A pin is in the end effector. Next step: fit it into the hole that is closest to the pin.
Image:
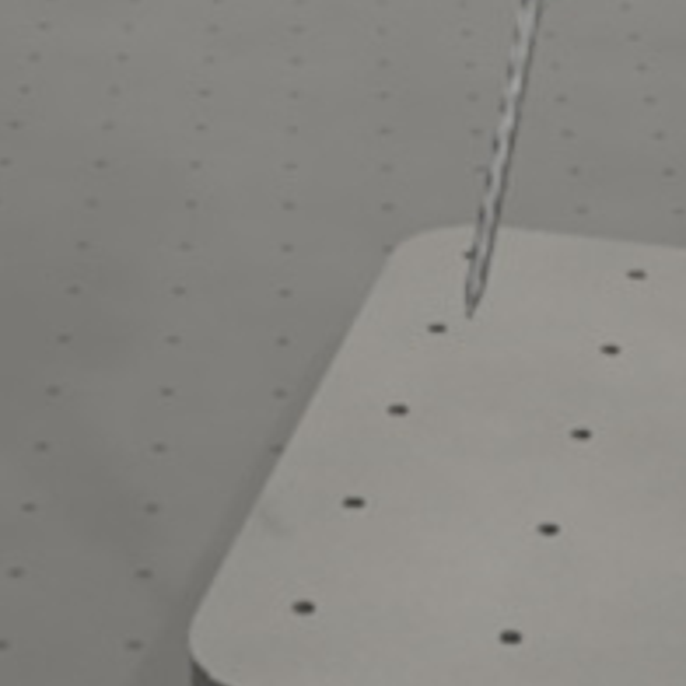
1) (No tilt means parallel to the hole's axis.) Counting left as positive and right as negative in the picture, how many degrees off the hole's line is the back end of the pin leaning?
-9°

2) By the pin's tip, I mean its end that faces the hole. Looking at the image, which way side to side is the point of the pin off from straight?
Left

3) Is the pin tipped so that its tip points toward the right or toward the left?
Its tip points toward the left.

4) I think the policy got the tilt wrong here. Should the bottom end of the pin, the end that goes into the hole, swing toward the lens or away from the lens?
away

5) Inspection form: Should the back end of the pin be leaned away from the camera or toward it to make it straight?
The back end should be leaned 18° toward the camera.

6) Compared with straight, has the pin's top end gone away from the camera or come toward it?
Away

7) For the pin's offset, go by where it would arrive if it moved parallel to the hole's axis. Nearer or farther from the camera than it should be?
farther

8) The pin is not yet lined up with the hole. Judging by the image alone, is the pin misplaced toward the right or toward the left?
Toward the left
